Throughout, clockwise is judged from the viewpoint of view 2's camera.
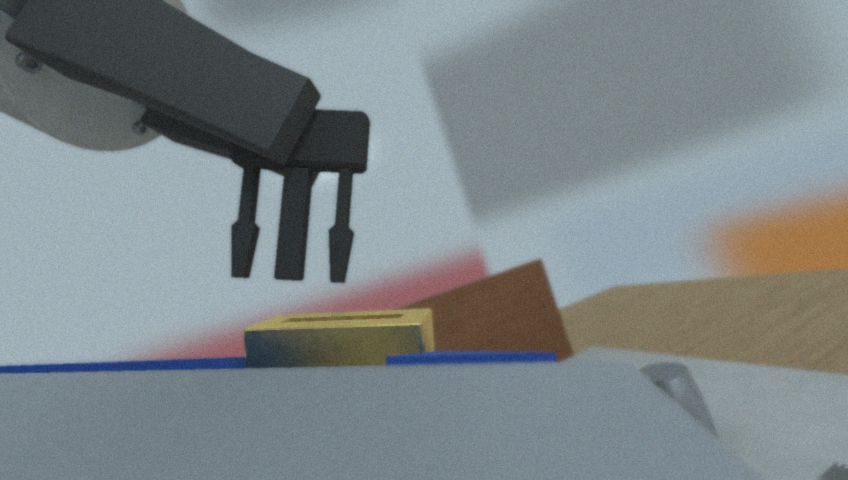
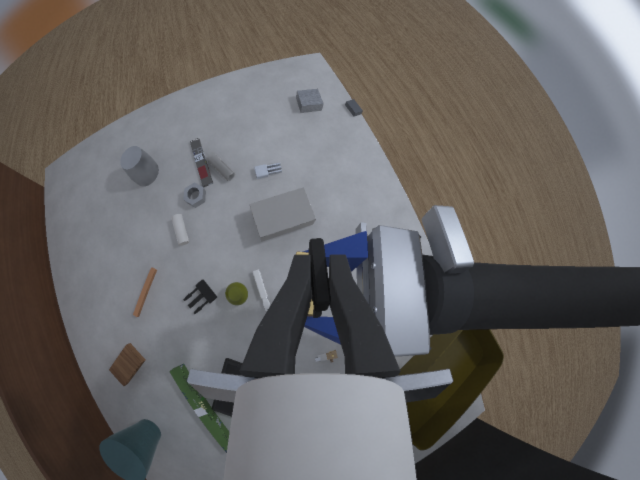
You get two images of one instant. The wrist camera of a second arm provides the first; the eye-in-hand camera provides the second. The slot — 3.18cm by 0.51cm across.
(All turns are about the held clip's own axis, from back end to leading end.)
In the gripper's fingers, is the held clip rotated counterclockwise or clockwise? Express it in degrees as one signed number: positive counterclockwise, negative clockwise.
6
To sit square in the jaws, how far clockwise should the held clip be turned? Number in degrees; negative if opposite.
6
